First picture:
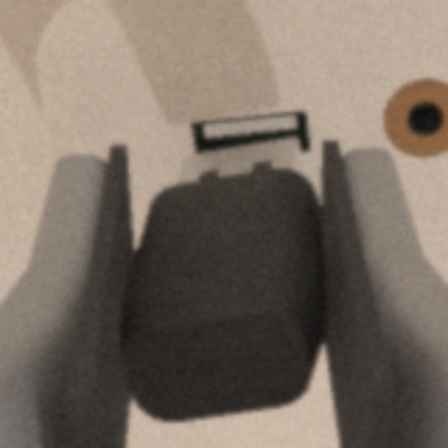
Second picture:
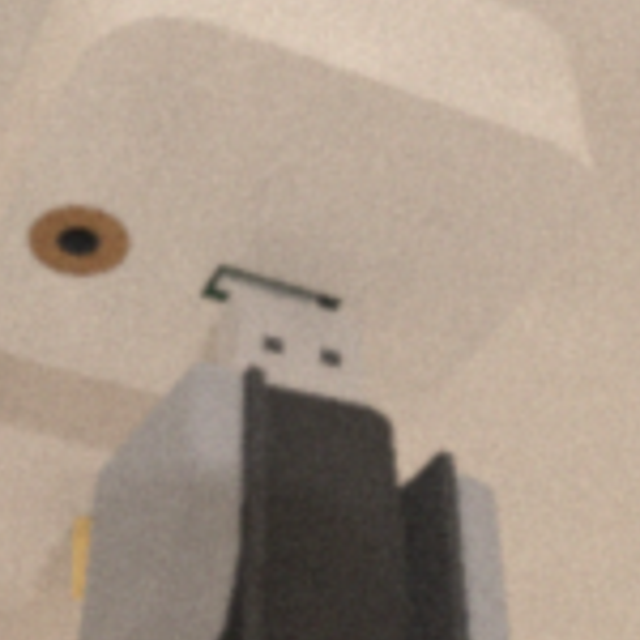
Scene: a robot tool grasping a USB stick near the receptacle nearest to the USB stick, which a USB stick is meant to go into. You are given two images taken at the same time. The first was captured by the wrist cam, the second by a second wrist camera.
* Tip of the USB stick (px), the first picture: (243, 165)
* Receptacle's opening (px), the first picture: (251, 137)
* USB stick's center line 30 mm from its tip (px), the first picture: (222, 328)
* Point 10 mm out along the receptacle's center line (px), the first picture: (246, 178)
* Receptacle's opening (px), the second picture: (271, 298)
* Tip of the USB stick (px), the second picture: (289, 317)
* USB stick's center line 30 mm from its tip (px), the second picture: (304, 613)
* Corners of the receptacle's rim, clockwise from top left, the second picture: (219, 262), (344, 300), (320, 331), (198, 296)
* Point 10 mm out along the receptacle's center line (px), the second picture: (274, 385)
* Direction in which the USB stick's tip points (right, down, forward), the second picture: [-0.03, -0.78, 0.62]
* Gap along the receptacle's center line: 3.3 mm
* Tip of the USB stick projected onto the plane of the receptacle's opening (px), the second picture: (288, 288)
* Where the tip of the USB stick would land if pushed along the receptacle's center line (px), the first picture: (245, 152)

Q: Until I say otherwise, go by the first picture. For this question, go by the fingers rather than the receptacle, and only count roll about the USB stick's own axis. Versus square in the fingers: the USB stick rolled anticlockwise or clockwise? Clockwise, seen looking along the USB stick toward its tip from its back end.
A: Anticlockwise

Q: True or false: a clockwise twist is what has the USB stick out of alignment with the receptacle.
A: False

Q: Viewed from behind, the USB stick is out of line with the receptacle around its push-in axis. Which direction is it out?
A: Counterclockwise

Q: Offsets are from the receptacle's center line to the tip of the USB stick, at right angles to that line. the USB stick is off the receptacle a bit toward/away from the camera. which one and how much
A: away, 1.9 mm

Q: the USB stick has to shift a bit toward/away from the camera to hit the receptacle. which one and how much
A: toward, 1.9 mm

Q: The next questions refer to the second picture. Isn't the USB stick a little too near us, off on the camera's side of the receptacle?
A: Yes
